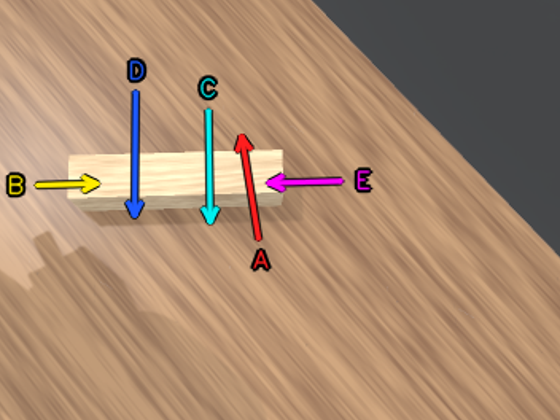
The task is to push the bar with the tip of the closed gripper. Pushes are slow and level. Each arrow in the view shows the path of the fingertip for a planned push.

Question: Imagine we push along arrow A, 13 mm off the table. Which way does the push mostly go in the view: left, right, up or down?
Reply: up

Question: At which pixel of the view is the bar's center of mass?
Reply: (178, 181)

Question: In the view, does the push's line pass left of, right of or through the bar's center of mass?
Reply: Right of it

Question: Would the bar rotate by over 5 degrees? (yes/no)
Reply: yes
